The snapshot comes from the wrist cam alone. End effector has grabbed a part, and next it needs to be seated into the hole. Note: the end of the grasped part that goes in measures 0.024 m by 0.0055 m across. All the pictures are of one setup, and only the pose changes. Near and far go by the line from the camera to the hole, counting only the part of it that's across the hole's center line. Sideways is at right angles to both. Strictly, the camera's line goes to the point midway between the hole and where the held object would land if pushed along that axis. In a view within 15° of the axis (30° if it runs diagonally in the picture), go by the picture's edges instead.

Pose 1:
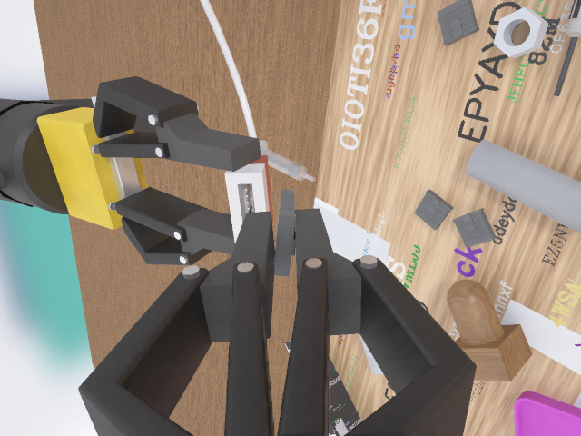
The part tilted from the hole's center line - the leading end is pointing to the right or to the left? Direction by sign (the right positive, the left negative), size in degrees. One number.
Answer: -3
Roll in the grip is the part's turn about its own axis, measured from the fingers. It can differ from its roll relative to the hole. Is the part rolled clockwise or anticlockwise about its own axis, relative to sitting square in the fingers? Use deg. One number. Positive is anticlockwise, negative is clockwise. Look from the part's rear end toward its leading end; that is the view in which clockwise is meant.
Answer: -9
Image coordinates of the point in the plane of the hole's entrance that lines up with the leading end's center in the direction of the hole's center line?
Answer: [285, 207]

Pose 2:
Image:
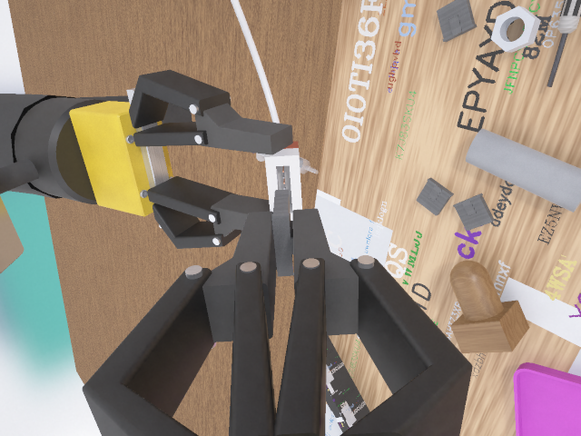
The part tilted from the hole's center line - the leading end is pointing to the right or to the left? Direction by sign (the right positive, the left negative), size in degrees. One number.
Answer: 0
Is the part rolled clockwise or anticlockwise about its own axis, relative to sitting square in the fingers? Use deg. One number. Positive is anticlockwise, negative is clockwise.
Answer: 0
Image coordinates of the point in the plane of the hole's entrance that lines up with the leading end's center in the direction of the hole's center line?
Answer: [284, 190]

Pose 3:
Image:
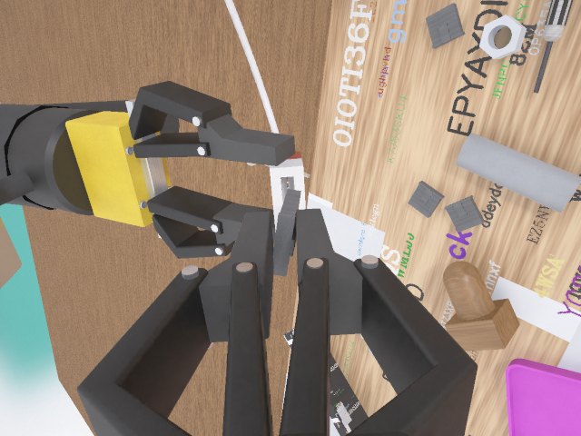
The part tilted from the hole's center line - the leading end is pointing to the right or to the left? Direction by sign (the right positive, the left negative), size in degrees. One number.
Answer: 10
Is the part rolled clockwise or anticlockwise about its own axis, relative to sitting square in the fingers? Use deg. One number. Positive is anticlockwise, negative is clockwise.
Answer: -11
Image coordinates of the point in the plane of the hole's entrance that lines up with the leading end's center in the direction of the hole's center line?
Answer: [288, 189]

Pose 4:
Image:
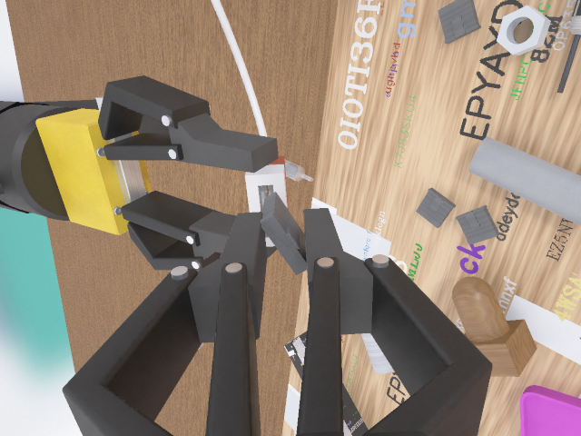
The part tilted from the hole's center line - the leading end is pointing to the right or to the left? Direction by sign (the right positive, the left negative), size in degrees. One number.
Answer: 0
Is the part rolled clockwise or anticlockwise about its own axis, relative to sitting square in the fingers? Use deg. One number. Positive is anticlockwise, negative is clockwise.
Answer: 28
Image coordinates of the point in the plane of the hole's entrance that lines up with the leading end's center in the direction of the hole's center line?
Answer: [285, 213]

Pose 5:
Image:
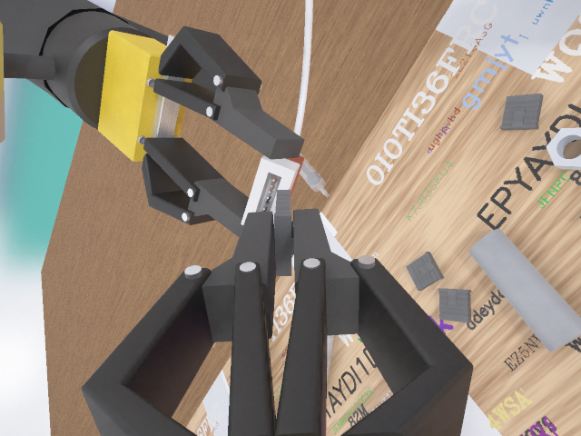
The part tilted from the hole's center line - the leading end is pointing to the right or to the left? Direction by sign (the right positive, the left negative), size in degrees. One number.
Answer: -12
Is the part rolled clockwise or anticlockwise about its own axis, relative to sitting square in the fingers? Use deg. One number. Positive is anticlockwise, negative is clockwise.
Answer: -3
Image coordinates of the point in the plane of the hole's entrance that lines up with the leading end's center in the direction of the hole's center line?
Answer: [290, 205]

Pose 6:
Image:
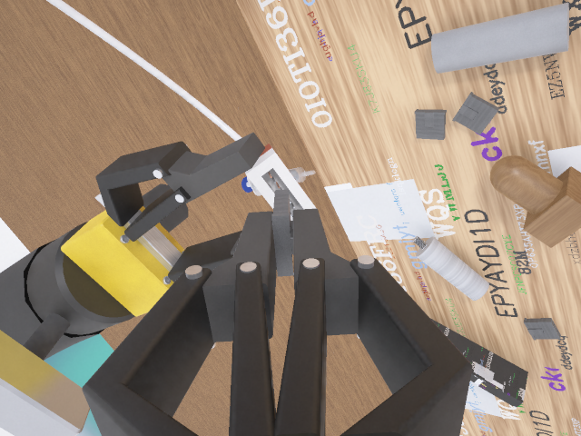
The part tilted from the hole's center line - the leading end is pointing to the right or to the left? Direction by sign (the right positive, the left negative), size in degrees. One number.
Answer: 11
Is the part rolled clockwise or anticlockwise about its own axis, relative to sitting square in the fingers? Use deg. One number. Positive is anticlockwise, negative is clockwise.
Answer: 0
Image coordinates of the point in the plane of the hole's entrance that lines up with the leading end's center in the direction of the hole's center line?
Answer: [279, 205]

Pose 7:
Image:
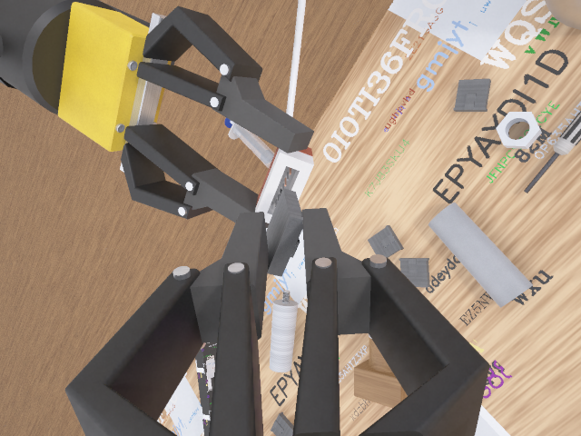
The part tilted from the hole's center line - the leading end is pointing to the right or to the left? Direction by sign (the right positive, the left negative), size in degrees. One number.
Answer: -7
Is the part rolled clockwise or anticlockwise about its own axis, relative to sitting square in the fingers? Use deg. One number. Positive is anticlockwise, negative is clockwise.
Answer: -24
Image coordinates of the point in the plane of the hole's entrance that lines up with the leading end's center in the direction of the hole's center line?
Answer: [280, 198]
